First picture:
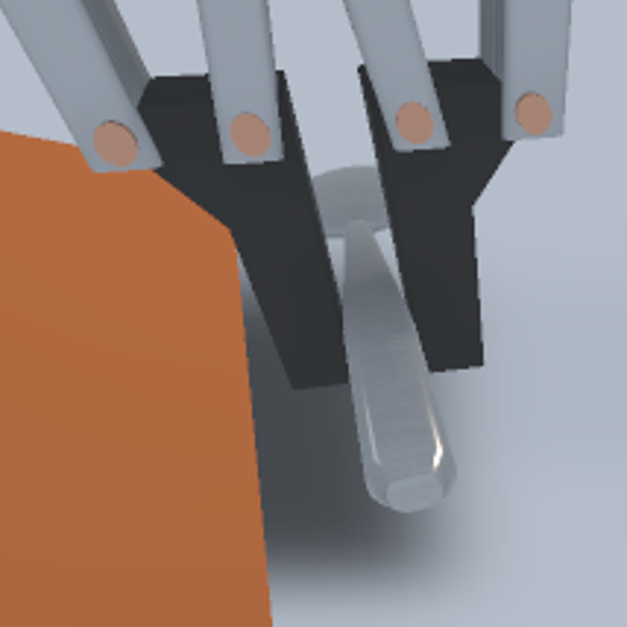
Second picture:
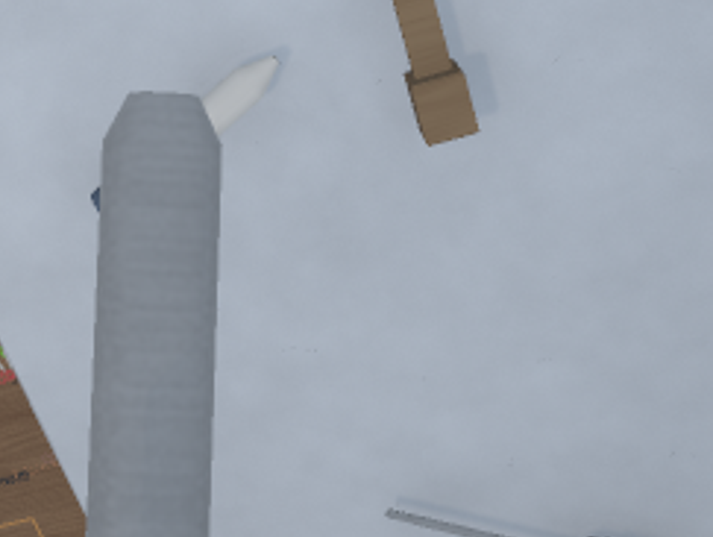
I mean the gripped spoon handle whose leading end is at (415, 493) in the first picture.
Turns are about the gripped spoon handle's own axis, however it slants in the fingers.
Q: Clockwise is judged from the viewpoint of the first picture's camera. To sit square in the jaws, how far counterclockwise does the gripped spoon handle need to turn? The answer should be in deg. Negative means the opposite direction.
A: -5

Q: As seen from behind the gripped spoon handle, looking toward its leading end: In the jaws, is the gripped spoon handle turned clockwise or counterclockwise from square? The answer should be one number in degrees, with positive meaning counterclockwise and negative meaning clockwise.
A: -5
